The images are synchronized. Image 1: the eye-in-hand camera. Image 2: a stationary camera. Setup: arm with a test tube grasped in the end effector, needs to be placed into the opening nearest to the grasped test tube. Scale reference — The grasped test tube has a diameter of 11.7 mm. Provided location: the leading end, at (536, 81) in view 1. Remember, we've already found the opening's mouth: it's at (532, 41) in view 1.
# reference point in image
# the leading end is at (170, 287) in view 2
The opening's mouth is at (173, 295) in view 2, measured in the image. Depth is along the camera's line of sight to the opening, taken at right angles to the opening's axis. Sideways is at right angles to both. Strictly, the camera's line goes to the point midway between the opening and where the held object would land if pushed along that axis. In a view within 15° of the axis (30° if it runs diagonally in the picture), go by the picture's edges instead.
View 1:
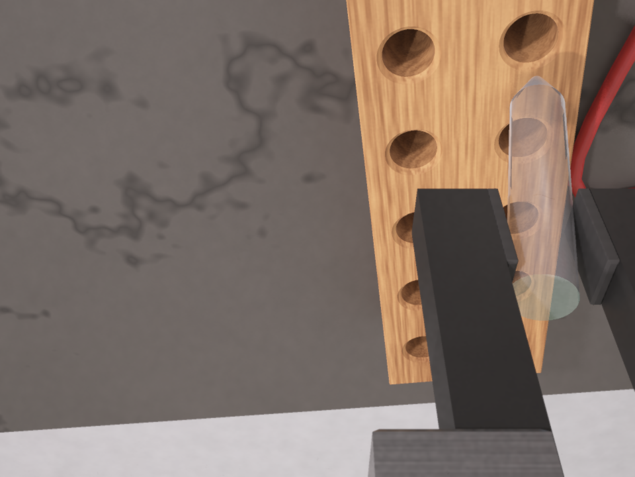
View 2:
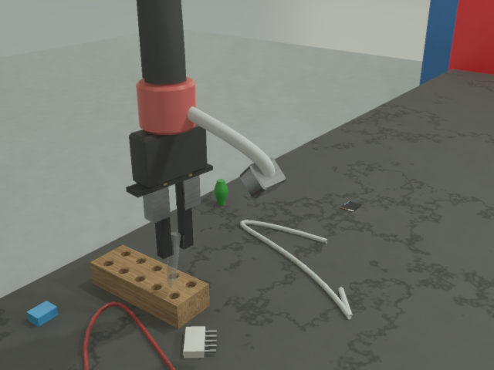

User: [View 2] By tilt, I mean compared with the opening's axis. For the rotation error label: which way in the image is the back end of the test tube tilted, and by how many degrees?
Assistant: Right, 8°

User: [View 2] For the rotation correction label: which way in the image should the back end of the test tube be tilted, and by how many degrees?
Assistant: Left, 8°

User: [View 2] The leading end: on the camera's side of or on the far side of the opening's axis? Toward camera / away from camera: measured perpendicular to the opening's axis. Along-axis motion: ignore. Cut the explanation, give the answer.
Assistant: Far side

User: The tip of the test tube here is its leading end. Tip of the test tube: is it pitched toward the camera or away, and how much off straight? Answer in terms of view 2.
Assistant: Toward, 8°

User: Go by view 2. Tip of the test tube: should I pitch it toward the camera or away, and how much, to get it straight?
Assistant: Away, 8°

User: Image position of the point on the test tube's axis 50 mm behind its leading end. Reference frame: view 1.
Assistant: (540, 231)

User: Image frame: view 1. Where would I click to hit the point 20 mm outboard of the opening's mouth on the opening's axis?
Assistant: (552, 87)

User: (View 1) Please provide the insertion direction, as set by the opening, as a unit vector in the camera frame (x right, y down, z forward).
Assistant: [0.00, -0.69, 0.72]

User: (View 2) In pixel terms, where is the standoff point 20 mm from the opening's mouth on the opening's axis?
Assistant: (172, 280)

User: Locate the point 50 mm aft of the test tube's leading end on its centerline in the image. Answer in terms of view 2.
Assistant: (174, 247)

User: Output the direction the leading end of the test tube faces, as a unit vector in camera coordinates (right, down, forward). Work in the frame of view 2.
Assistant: [-0.12, 0.96, 0.26]

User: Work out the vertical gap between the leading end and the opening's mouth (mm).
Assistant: 8.5 mm

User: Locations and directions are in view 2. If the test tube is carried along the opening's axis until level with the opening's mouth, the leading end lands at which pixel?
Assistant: (170, 293)

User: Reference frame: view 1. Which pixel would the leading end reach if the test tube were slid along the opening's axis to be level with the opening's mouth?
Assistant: (528, 62)
